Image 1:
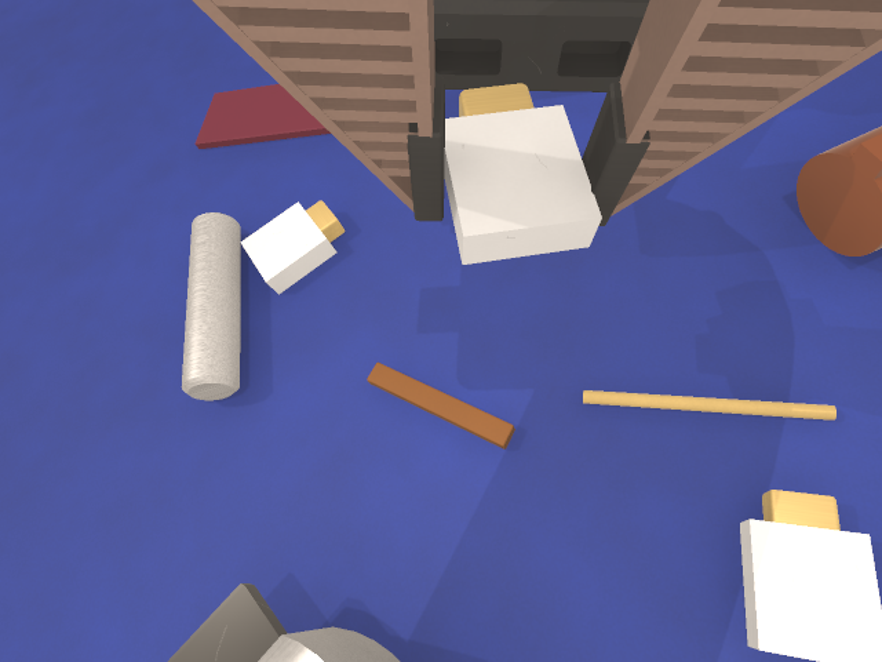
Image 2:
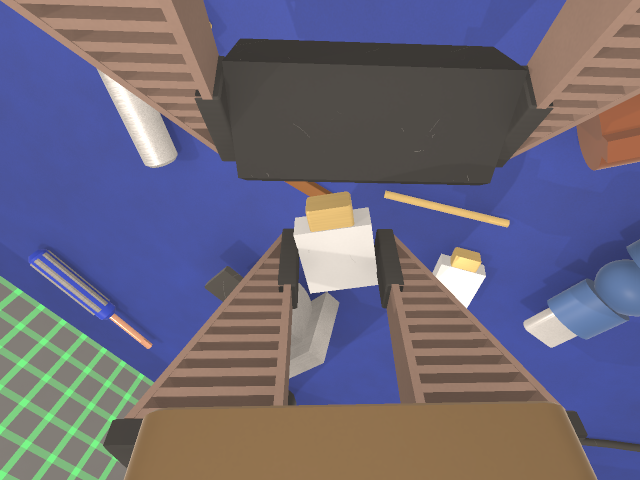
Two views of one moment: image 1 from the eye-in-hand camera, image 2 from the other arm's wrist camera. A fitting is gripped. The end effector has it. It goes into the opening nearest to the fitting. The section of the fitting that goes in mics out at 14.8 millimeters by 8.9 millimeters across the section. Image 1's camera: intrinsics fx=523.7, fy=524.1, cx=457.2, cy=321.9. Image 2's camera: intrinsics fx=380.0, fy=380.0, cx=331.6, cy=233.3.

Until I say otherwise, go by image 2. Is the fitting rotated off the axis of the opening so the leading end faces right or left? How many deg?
Left, 10.9°
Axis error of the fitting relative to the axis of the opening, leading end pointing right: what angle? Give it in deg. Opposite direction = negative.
-10.9
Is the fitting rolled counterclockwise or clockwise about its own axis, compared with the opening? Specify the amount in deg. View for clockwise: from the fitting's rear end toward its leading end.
Clockwise, 0.6°
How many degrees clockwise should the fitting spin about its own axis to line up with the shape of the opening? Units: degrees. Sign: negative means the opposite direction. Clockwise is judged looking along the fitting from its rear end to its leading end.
-0.6
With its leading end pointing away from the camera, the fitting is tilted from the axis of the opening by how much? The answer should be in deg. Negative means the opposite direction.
-0.3
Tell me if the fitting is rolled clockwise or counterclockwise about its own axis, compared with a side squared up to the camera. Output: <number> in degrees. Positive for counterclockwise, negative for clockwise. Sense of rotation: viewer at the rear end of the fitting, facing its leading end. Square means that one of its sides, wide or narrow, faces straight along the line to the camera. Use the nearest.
5.5
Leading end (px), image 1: (491, 102)
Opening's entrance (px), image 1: (467, 57)
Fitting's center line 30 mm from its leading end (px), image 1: (522, 215)
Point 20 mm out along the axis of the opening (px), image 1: (466, 123)
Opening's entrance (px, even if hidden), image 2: (311, 164)
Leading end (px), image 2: (327, 201)
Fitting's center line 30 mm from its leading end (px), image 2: (341, 267)
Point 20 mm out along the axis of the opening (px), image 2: (311, 218)
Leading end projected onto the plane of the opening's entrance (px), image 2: (329, 163)
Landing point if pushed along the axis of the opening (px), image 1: (491, 59)
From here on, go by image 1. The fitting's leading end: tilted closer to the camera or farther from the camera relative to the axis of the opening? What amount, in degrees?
Closer, 0.7°
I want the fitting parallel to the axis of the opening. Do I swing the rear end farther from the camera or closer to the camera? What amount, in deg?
Closer, 0.7°
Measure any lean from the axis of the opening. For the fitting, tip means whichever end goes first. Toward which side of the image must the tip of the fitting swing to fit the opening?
Right
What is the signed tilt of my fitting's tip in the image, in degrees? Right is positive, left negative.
-10.9°
